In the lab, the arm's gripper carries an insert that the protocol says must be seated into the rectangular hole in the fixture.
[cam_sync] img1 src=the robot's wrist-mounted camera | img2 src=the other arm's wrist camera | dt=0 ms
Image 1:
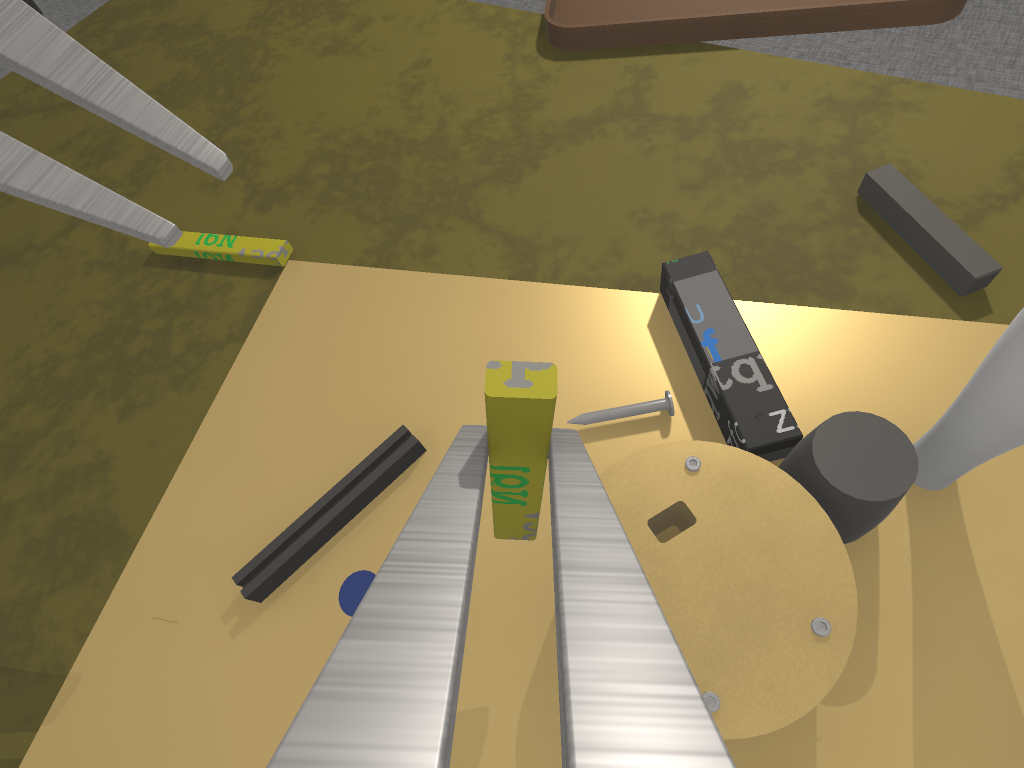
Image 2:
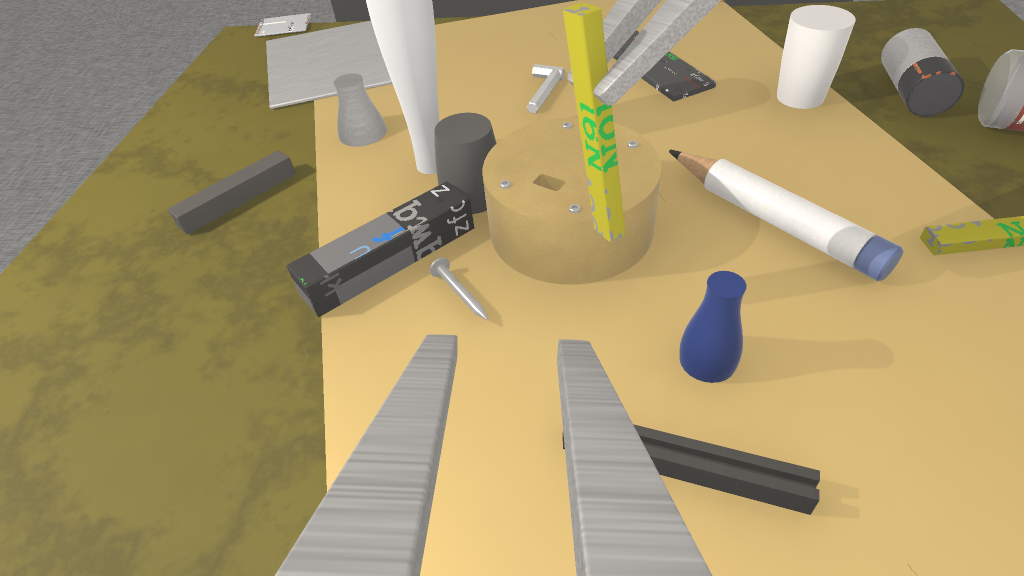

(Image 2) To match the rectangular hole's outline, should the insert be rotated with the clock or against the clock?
against

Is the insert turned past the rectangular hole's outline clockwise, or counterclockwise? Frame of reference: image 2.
clockwise

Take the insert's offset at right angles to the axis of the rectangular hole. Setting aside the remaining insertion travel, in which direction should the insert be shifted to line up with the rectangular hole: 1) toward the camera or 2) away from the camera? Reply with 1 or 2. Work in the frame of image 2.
2

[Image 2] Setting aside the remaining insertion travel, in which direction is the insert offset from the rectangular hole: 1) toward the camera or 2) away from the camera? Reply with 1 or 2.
1

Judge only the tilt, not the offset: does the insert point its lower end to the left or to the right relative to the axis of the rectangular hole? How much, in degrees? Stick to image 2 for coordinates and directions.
Right, 8°

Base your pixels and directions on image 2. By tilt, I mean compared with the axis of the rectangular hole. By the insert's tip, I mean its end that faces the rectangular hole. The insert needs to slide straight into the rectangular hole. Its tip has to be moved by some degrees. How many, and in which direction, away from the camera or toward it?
7 degrees, away from the camera.

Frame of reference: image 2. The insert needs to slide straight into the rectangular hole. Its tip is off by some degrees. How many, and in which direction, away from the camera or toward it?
7 degrees, toward the camera.

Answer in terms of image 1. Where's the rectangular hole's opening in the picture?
[671, 521]

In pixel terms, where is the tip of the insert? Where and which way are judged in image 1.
[515, 527]

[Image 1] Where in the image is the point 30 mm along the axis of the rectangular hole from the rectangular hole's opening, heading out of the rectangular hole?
[680, 487]

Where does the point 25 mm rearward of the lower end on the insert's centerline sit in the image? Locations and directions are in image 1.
[516, 495]

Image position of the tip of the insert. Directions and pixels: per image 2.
[609, 231]

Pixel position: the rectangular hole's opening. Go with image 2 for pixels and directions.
[549, 182]

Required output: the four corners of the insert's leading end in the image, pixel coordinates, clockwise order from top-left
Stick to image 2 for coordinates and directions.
[593, 228], [609, 221], [626, 234], [609, 242]

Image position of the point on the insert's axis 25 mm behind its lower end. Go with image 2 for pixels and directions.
[602, 170]

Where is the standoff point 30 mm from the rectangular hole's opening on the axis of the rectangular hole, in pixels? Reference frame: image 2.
[546, 118]

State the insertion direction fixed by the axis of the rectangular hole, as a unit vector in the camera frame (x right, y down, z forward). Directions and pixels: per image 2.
[0.07, 0.69, 0.72]

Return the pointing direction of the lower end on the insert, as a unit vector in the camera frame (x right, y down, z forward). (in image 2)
[0.20, 0.77, 0.60]

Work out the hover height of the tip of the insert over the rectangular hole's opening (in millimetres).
4.9 mm

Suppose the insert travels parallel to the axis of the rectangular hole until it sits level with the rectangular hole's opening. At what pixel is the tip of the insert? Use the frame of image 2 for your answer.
[609, 241]

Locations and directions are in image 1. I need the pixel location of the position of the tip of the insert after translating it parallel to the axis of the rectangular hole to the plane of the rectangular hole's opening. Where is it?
[518, 531]
